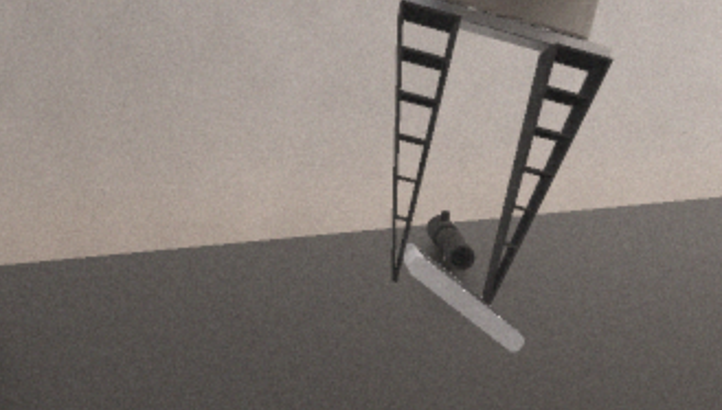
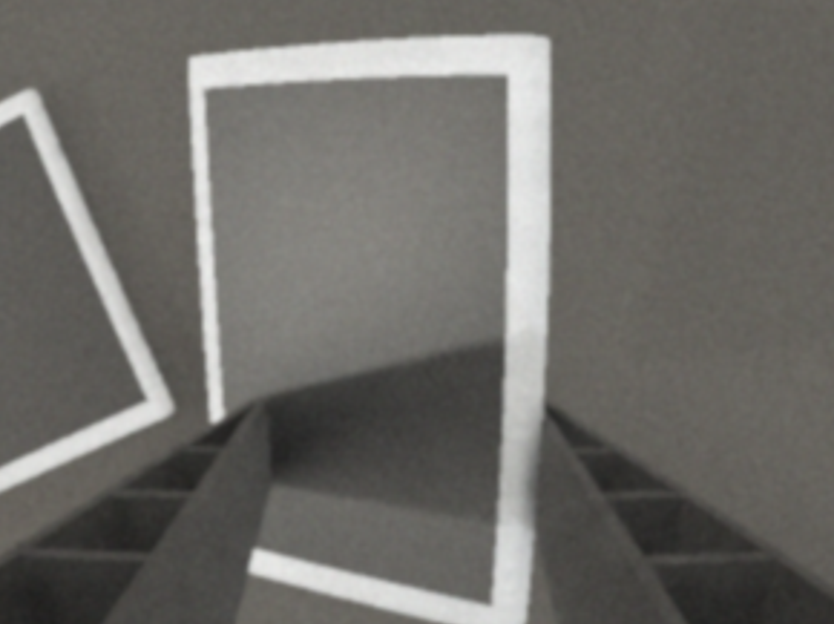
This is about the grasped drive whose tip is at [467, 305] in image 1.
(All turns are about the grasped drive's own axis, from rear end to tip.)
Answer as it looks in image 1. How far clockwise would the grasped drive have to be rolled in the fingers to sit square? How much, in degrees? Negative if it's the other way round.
-24
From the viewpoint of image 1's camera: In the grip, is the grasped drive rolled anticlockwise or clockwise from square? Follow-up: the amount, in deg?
24° clockwise
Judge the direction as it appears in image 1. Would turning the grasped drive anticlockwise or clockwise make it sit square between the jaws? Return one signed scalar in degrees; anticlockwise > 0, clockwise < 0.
24
